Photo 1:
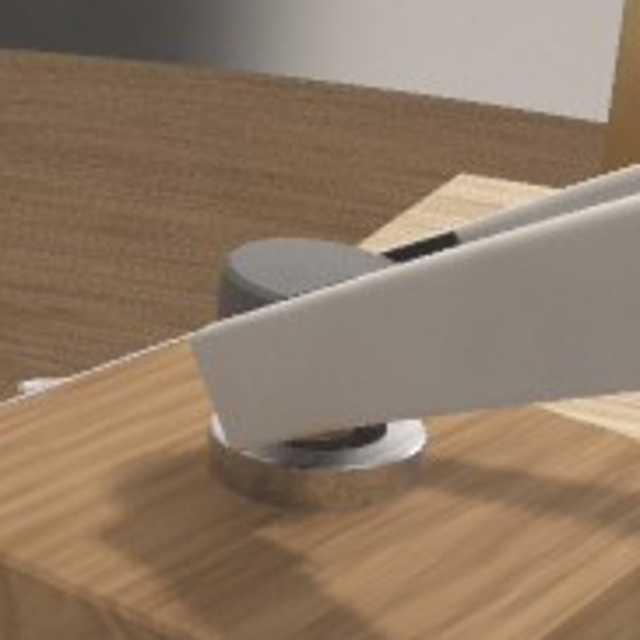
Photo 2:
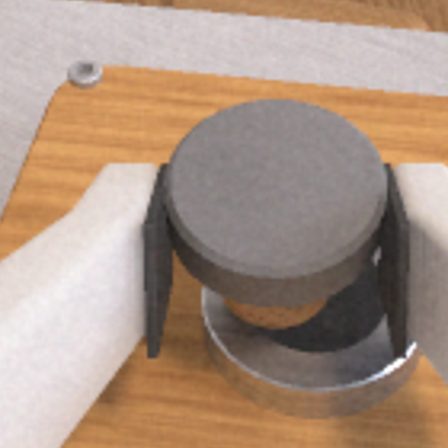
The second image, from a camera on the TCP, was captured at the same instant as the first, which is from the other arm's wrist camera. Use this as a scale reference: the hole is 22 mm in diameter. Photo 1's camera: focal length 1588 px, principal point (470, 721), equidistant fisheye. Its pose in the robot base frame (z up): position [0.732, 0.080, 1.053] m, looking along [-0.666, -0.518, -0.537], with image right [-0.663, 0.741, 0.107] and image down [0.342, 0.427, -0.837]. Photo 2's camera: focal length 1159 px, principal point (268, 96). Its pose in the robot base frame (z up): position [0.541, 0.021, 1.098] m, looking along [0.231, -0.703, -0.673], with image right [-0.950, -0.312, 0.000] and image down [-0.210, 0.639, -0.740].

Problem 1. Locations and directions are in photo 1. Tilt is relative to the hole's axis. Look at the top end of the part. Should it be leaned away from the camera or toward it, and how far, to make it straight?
Away from the camera, 3 degrees
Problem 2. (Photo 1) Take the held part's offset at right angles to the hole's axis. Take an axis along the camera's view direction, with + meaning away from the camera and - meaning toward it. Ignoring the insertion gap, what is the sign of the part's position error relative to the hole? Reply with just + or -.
-
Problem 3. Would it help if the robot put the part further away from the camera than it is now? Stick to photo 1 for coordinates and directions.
Yes
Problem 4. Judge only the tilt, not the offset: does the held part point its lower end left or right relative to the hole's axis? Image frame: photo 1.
left
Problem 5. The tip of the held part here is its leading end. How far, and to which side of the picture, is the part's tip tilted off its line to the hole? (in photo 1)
5° to the left
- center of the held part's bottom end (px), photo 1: (299, 416)
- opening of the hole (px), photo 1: (318, 423)
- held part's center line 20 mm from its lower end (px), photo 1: (319, 296)
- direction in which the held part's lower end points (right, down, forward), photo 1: [-0.20, 0.80, 0.56]
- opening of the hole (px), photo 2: (315, 292)
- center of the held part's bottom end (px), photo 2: (275, 277)
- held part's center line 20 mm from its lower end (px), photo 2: (275, 196)
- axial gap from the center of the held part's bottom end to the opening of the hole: 3.1 mm
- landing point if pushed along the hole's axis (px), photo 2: (275, 290)
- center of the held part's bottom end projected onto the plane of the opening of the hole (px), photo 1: (297, 434)
